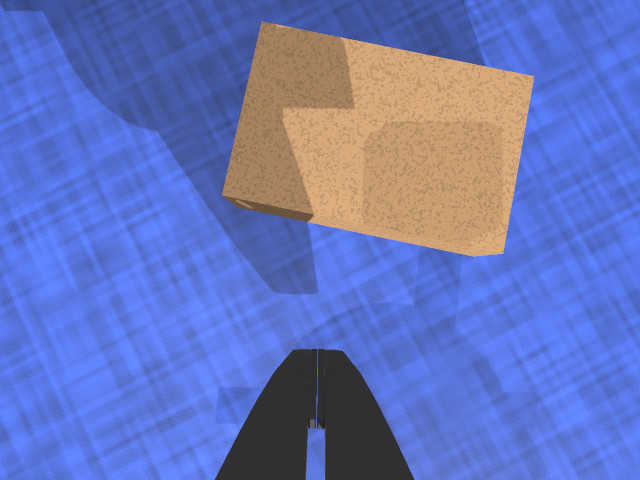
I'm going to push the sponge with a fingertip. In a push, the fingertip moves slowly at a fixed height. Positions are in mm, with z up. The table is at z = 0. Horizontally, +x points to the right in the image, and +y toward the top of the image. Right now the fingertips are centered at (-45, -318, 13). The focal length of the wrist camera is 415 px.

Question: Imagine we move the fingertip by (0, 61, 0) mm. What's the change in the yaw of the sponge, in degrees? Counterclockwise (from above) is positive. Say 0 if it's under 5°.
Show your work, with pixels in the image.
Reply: The push goes from (317, 353) to (318, 180).
In the image, it goes mostly up.
The center of mass is at (374, 146).
The push's line passes left of the center of mass.
Pushing up, left of the center of mass, turns it clockwise.
Answer: -10
